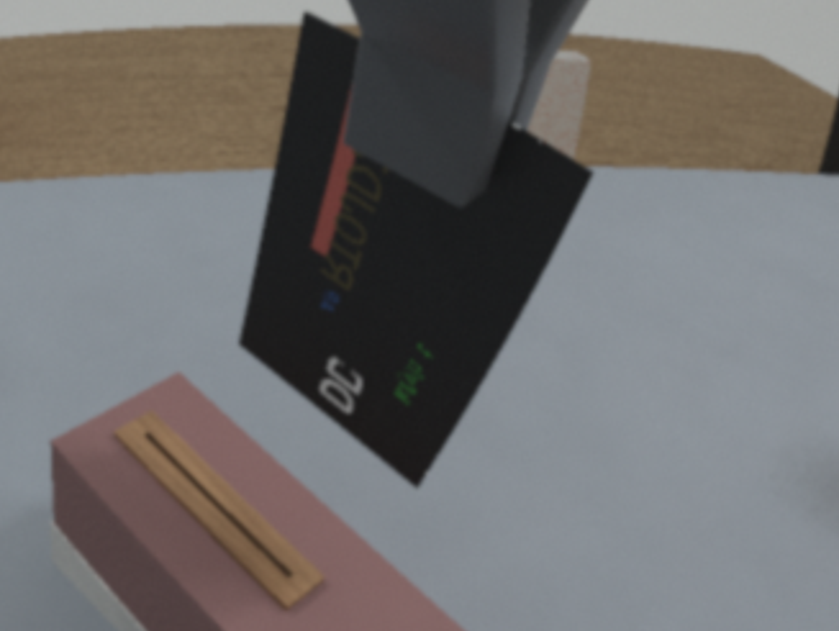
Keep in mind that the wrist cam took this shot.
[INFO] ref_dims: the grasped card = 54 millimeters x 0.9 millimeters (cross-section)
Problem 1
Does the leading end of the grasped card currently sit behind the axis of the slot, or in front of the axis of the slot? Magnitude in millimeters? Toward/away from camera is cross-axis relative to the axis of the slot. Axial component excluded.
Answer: behind, 9 mm
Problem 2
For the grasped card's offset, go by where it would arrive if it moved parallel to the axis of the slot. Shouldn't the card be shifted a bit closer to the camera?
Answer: Yes
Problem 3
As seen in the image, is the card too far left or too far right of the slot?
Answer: Too far right
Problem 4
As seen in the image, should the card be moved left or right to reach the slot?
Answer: Left
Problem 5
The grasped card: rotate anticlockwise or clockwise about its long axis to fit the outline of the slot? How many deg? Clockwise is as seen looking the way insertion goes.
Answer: clockwise, 5°
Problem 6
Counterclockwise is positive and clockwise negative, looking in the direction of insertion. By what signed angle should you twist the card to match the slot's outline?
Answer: -5°
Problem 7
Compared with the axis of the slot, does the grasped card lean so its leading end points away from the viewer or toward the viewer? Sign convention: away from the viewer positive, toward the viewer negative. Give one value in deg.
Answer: 6
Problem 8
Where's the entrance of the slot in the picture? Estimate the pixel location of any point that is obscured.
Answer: (214, 501)
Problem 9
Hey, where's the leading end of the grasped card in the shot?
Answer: (325, 413)
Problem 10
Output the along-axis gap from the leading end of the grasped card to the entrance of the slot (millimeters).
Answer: 32 mm
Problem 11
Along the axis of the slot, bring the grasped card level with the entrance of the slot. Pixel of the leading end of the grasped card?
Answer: (296, 496)
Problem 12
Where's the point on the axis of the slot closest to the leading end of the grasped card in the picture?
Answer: (234, 417)
